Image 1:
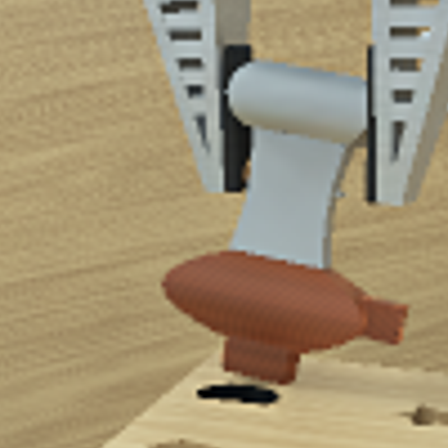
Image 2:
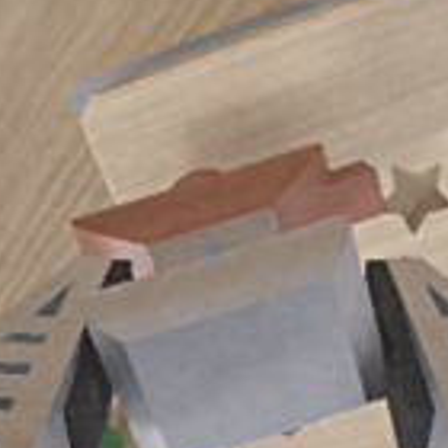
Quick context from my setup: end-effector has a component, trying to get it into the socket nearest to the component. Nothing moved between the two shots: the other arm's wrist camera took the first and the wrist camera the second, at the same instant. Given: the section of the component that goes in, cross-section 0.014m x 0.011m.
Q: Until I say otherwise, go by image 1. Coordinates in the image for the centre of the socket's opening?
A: [238, 395]

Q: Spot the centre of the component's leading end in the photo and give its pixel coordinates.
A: [257, 374]

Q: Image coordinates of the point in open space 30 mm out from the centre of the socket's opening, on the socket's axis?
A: [247, 224]

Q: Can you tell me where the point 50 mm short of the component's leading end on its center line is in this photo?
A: [311, 103]

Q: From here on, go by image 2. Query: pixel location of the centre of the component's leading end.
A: [206, 210]

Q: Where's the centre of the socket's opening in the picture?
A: [223, 264]

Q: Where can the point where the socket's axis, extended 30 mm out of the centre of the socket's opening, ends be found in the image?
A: [225, 365]

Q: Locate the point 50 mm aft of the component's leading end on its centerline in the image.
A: [242, 347]

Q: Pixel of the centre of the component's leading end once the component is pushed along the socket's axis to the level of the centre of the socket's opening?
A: [206, 207]

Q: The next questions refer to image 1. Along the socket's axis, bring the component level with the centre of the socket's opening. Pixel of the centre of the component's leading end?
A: [257, 381]

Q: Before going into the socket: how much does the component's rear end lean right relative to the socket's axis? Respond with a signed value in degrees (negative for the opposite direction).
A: +8

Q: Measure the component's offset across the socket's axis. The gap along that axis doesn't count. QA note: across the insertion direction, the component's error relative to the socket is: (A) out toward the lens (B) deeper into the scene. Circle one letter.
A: B

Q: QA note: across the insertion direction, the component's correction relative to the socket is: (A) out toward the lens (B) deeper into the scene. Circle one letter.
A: A

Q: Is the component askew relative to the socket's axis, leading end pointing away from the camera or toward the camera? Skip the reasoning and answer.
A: Toward

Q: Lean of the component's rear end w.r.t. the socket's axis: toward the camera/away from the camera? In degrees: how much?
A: Away, 3 degrees

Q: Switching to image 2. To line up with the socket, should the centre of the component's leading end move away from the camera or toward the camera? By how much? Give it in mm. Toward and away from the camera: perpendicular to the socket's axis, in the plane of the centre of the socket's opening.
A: Away, 10.2 mm

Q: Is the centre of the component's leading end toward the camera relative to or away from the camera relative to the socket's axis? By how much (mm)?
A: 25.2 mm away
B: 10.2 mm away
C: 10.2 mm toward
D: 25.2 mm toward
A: C
